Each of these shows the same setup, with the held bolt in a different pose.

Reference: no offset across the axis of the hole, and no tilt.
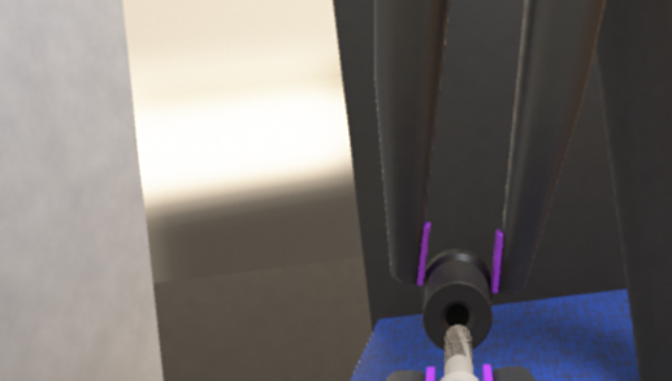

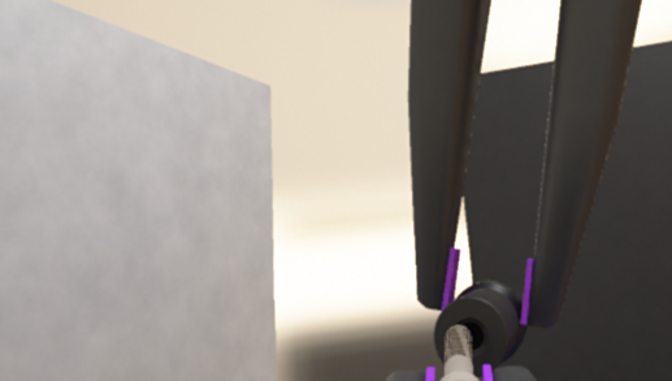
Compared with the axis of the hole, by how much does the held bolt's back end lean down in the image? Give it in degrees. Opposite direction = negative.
12

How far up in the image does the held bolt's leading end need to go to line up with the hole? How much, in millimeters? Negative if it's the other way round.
-0.1

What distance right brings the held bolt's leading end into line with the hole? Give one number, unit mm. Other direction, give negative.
2.6

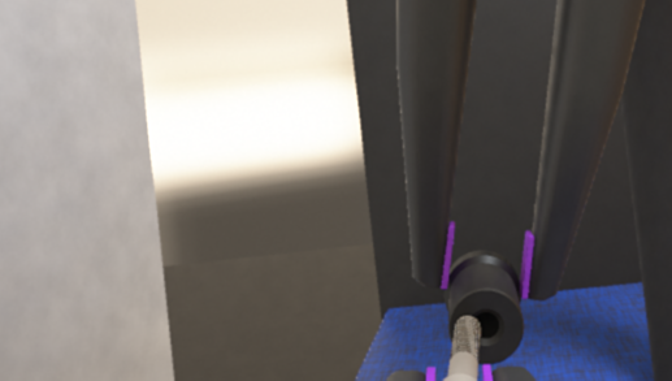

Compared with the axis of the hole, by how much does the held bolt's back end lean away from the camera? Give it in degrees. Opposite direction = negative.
4

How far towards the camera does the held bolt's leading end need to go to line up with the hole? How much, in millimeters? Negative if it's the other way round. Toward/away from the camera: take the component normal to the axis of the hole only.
-0.3

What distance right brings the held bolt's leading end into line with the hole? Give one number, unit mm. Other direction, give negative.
4.3

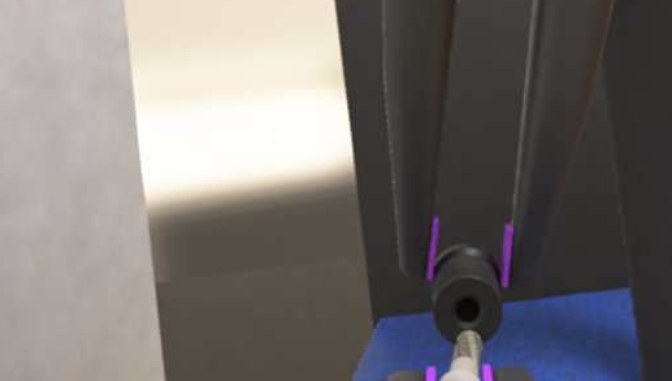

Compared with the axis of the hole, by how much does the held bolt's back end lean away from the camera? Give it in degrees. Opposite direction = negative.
-3

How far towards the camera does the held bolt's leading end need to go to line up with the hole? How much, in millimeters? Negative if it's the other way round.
3.0

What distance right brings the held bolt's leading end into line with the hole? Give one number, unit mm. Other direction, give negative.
0.3

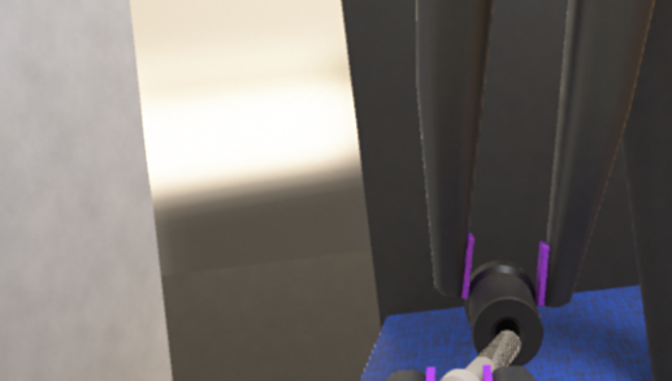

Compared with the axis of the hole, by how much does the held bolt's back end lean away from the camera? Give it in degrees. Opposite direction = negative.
-8

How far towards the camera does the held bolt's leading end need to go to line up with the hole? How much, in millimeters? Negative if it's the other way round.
-2.3

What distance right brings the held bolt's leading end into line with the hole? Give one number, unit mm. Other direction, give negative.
0.3

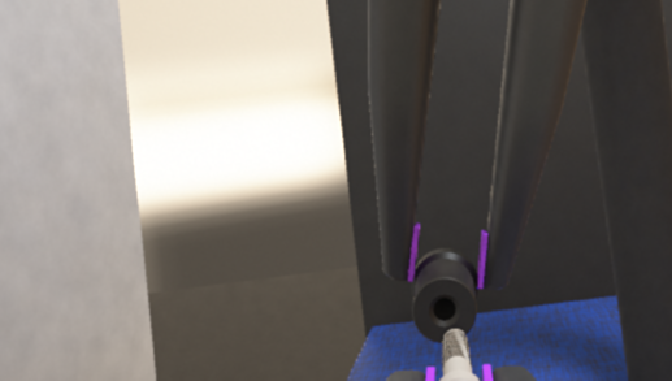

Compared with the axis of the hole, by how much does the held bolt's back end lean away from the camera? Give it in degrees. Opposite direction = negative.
-1

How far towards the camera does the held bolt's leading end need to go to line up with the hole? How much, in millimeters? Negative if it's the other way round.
-1.3

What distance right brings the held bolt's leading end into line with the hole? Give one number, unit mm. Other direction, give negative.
-2.5

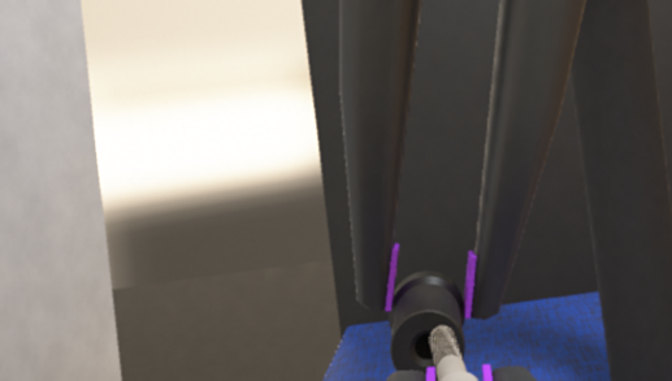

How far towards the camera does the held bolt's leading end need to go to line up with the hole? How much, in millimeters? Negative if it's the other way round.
-3.6

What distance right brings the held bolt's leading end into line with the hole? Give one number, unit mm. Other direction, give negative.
-3.4

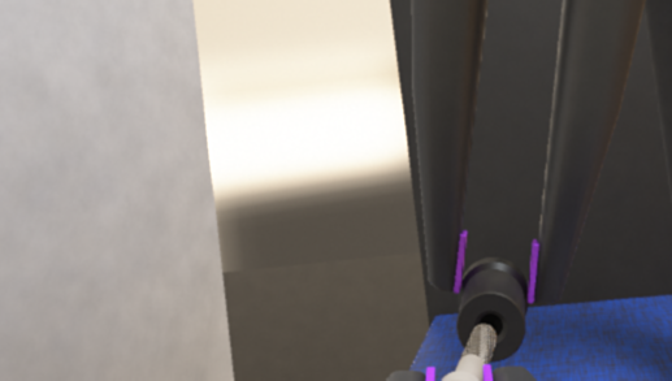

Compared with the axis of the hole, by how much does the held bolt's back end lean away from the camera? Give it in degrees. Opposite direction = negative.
1

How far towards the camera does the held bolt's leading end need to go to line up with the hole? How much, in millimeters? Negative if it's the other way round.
-3.5

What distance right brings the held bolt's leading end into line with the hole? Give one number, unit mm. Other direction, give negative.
1.4
